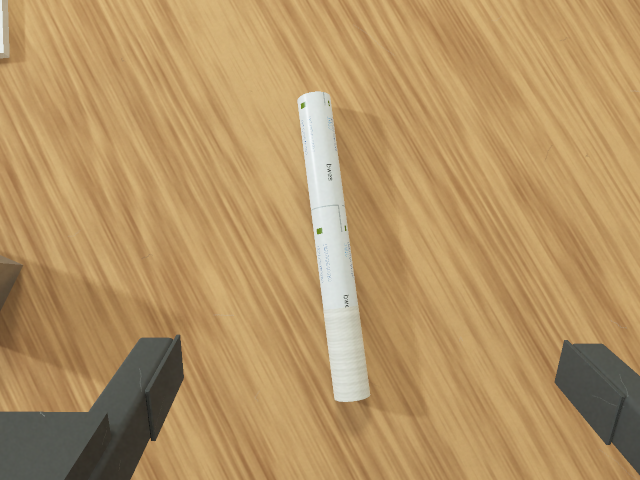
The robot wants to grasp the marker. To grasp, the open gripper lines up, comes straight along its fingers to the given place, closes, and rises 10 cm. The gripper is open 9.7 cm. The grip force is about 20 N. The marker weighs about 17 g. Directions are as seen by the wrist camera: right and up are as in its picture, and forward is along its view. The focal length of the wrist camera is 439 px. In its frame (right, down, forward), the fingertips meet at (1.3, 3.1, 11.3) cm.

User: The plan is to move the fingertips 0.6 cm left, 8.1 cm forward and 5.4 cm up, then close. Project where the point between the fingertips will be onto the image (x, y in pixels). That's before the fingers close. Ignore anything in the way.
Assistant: (337, 186)

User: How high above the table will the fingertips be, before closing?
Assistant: 2.1 cm

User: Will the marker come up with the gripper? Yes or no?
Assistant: No
